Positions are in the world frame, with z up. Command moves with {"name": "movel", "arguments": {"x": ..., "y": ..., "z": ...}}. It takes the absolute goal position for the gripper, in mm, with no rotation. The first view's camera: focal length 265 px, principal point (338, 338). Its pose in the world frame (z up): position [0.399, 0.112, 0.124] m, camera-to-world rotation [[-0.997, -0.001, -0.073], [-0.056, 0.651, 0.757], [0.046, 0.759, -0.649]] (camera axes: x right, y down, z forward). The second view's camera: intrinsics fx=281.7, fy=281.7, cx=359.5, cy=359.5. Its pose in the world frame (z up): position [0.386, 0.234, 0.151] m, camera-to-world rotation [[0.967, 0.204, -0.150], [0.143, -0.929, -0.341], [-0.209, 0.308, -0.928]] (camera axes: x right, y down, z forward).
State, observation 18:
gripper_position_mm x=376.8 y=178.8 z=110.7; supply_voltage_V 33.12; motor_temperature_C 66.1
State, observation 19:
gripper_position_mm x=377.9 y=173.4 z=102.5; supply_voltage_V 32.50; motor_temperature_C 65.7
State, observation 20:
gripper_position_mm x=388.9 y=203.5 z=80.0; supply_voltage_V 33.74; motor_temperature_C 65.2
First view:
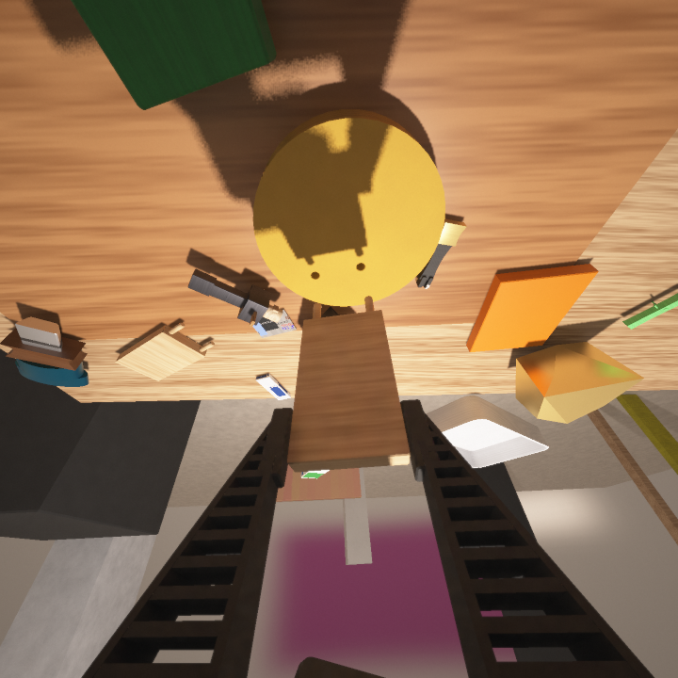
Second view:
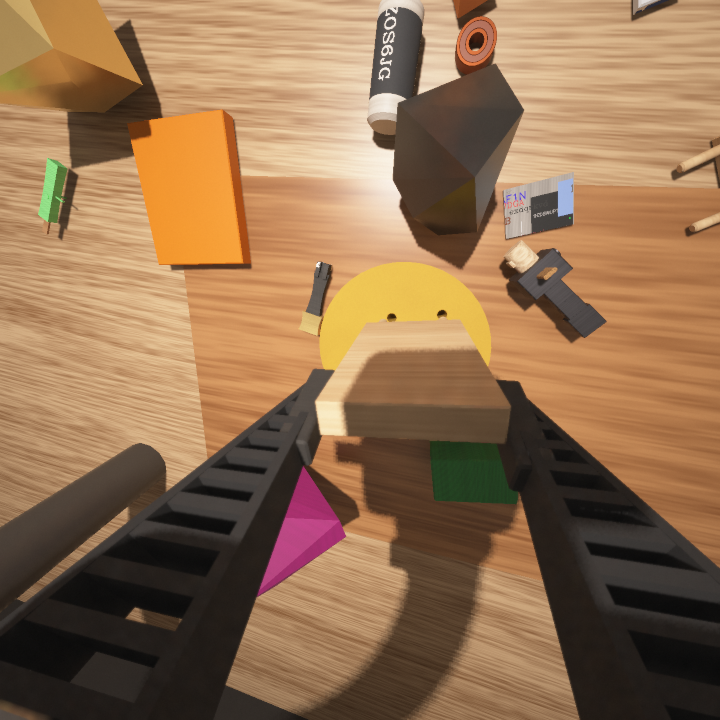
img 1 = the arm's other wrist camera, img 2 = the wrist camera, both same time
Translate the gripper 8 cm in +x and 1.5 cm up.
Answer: {"name": "movel", "arguments": {"x": 468.9, "y": 203.5, "z": 95.0}}
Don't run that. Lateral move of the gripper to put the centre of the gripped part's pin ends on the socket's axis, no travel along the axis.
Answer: {"name": "movel", "arguments": {"x": 390.5, "y": 202.1, "z": 80.0}}
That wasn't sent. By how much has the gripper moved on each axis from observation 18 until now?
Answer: x=12.1 y=24.7 z=-30.7
